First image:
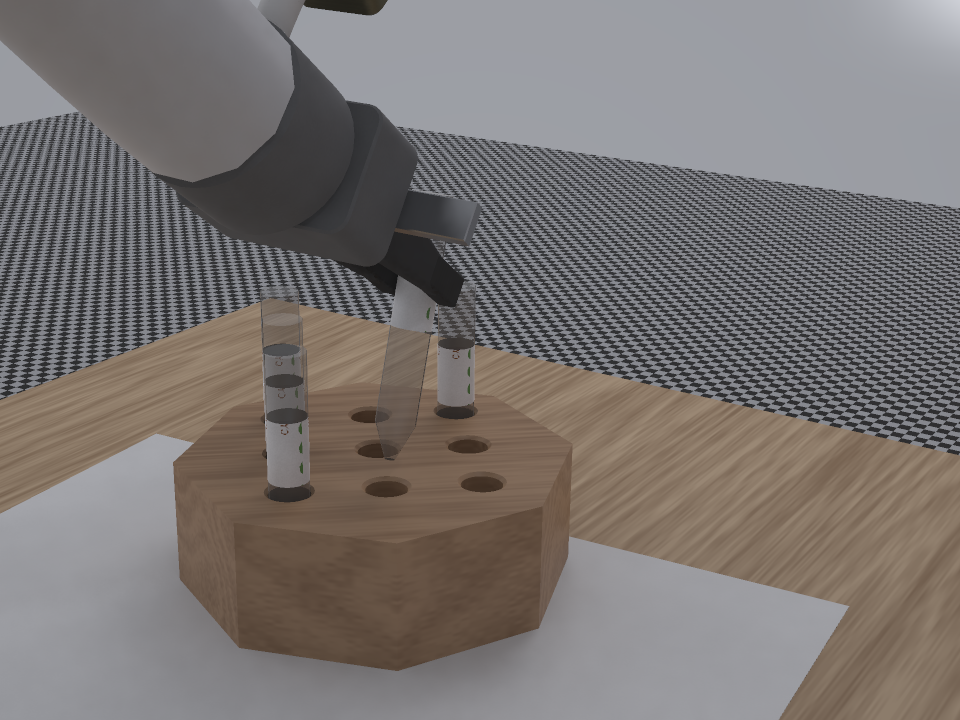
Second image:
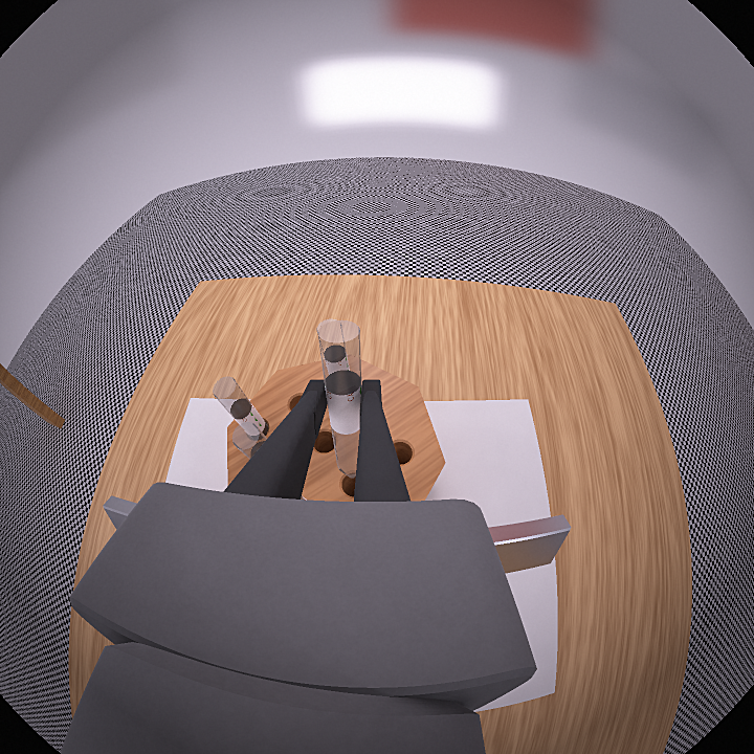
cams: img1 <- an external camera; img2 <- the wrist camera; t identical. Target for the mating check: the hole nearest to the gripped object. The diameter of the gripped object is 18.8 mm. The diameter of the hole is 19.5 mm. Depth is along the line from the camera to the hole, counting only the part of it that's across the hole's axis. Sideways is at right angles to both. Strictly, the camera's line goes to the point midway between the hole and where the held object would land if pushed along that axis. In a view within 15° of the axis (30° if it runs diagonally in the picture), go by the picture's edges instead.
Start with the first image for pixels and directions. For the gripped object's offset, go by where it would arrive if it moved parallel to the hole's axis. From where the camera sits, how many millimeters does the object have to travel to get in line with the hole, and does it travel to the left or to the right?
1.4 mm, to the left
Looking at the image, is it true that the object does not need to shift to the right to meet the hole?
Yes
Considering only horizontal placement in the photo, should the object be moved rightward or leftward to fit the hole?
It should be moved leftward.
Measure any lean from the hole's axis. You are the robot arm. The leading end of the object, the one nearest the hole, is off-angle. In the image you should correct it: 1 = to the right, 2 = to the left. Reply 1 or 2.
1
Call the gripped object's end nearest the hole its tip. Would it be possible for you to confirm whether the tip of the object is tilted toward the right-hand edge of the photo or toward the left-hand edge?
It is tilted toward the left-hand edge.
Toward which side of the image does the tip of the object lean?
Left
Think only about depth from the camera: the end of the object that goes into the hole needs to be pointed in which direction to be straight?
Away from the camera
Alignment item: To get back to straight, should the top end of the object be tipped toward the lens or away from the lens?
The top end should be tipped 11° toward the lens.
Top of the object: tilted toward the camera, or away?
Away
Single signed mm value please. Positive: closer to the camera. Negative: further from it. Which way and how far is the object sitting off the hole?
-3.0
